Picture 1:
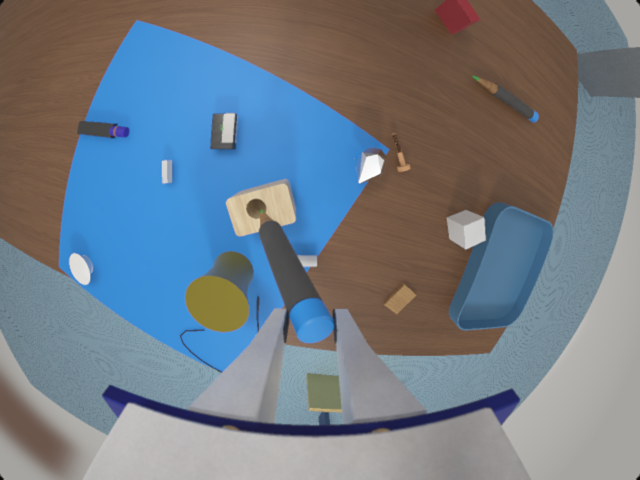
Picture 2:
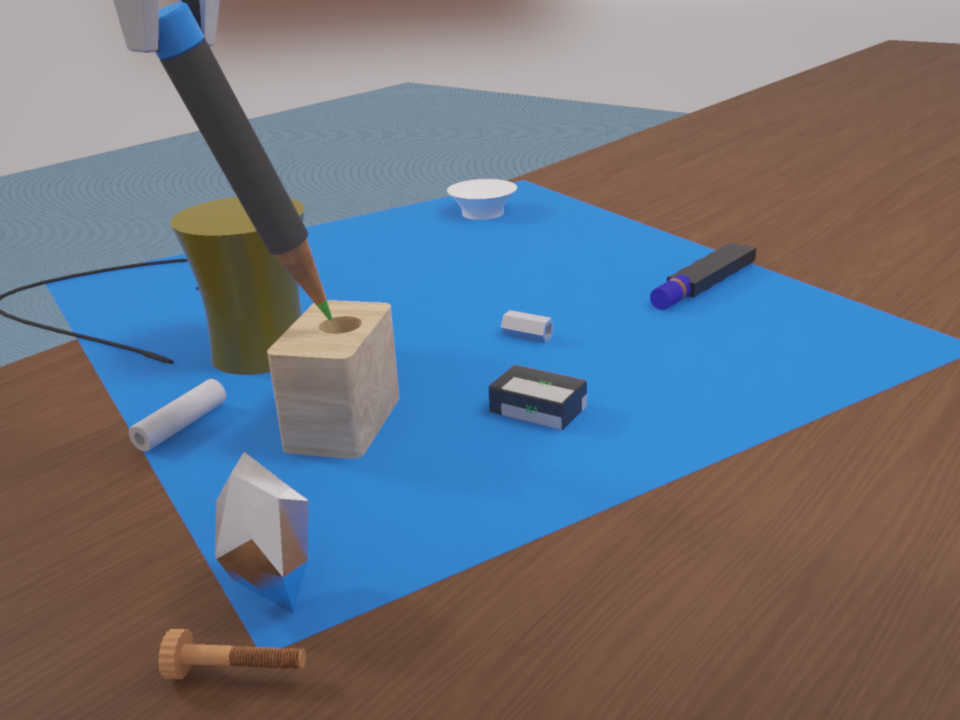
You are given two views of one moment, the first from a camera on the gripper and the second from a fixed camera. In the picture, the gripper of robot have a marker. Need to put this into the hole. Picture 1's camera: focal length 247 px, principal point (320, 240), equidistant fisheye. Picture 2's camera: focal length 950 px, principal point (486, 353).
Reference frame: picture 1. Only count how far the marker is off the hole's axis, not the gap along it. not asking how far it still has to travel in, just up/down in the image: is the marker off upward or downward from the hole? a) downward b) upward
a
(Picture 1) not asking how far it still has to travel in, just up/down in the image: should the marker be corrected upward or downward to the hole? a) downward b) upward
b
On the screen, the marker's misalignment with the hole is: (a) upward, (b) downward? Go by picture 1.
(b) downward
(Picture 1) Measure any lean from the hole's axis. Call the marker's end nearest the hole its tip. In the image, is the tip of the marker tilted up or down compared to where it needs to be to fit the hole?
up
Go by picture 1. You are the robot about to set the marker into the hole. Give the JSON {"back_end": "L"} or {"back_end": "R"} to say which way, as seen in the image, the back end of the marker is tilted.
{"back_end": "R"}
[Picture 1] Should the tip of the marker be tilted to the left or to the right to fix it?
The tip should be tilted to the right.
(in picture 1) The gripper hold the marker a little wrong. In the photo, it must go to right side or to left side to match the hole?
Left side
